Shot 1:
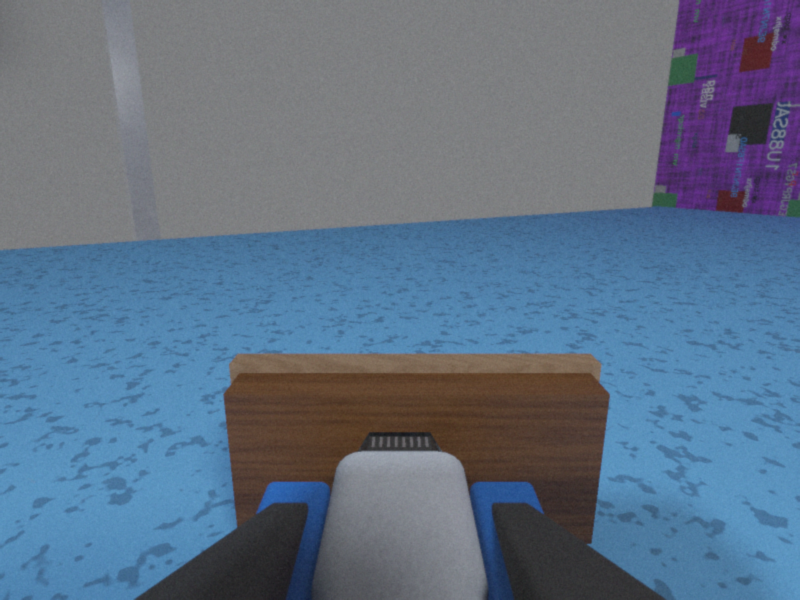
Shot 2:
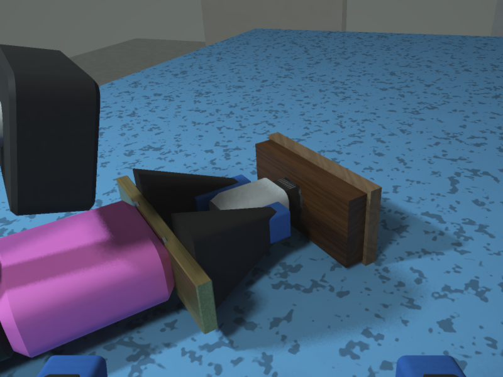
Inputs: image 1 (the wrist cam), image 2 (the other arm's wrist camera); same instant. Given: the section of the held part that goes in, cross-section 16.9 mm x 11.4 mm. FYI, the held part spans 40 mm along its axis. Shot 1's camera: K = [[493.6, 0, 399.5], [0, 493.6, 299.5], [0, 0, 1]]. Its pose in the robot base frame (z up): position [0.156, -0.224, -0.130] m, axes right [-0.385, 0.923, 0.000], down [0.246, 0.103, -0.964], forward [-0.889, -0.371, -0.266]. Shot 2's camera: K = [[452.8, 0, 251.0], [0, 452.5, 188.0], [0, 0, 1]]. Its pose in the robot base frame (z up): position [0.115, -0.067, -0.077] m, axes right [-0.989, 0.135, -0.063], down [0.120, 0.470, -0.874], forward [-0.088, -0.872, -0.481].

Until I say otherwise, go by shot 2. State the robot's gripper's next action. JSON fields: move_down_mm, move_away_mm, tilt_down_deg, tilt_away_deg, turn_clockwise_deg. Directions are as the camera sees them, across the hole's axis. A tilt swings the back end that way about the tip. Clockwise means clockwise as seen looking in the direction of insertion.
{"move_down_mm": 0.0, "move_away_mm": 0.1, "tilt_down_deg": 0, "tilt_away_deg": 0, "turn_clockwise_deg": 0}
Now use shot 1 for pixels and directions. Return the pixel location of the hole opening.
(399, 457)
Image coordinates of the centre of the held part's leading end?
(400, 461)
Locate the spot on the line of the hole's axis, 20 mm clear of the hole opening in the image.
(399, 529)
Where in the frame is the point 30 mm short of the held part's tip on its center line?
(399, 586)
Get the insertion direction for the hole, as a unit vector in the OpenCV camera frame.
[0.00, -0.27, 0.96]
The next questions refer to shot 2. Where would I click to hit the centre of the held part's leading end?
(290, 192)
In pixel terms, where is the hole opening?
(292, 191)
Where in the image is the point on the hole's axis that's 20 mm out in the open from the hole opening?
(257, 204)
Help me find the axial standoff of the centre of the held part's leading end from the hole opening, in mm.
1.2 mm
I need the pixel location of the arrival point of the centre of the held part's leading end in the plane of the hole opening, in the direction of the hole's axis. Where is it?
(292, 191)
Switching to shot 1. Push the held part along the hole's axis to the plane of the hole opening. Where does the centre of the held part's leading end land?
(400, 457)
